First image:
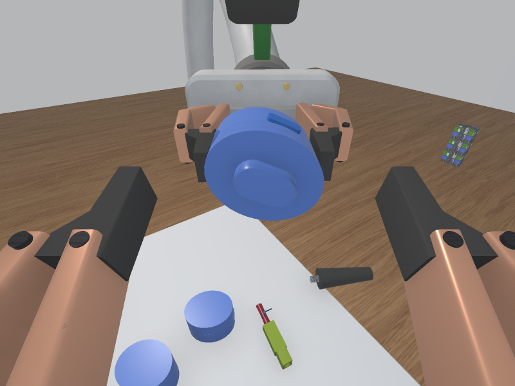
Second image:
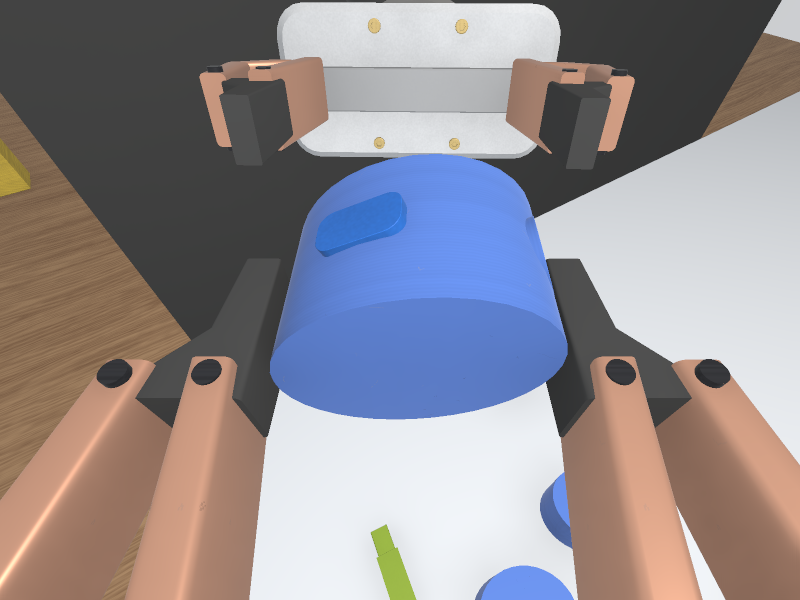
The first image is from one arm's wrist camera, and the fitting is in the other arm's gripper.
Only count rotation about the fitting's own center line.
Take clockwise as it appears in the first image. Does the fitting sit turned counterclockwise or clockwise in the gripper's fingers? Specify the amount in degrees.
clockwise, 24 degrees
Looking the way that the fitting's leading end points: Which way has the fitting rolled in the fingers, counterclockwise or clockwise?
counterclockwise
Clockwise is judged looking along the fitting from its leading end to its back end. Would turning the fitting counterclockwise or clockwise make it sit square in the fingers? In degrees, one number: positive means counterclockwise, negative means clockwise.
+24
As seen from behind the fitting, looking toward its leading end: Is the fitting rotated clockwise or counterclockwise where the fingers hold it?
counterclockwise
